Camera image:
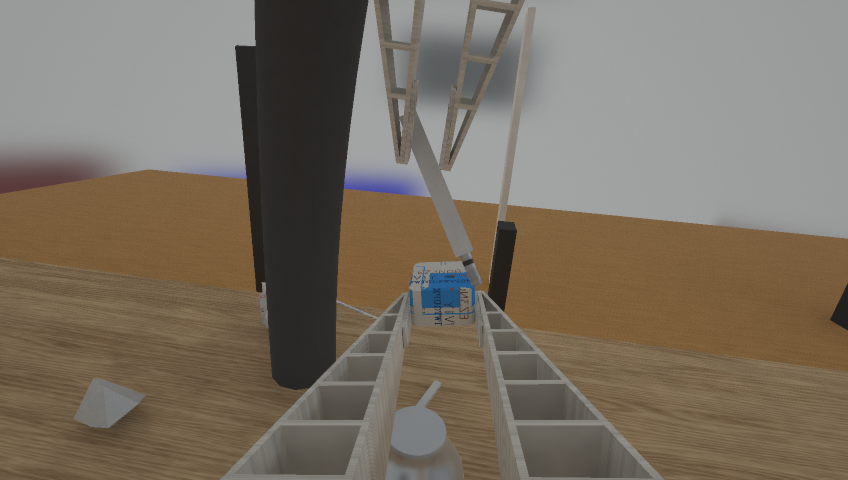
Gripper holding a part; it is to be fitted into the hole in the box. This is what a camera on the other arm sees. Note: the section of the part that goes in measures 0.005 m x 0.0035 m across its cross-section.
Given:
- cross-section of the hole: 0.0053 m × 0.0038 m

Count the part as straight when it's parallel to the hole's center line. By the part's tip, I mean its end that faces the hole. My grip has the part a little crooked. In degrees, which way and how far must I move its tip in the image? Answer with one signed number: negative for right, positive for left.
20.6°
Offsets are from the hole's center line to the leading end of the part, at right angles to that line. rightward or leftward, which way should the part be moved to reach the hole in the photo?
leftward
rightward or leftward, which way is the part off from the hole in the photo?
rightward
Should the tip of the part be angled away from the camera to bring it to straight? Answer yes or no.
yes
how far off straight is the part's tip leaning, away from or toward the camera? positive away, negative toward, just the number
-21.1°
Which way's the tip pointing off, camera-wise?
Toward the camera.
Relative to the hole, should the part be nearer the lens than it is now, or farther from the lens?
Farther
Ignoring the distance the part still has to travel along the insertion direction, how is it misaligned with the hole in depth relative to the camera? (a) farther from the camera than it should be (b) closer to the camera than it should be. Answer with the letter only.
b
